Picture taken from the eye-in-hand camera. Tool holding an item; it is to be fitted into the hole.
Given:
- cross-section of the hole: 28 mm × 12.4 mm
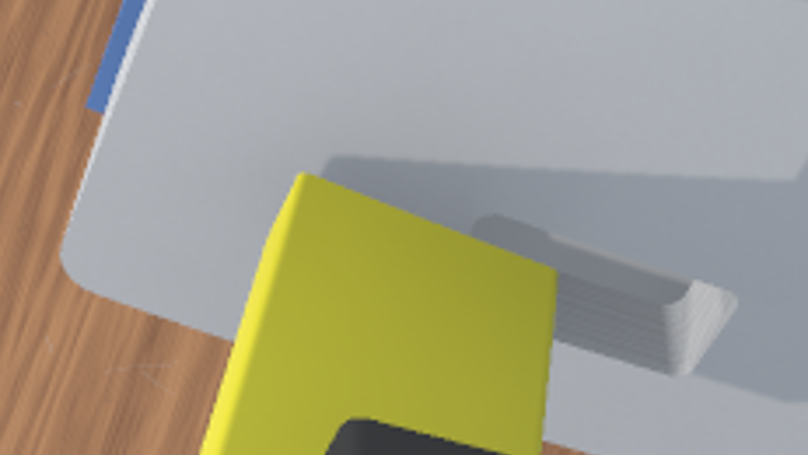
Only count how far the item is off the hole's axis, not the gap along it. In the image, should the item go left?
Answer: No

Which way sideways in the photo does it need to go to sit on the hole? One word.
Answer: right

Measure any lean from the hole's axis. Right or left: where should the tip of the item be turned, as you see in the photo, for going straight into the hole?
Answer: left

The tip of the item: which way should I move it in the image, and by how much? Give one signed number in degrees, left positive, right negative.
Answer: 6°

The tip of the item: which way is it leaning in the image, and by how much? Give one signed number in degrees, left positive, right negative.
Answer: -6°

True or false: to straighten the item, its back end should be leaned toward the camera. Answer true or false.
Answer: true

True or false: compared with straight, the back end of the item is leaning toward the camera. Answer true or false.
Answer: false

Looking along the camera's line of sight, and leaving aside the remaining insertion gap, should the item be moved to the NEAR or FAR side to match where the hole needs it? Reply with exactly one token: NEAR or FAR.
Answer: FAR

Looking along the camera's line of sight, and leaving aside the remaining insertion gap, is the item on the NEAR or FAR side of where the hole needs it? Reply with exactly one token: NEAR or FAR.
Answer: NEAR
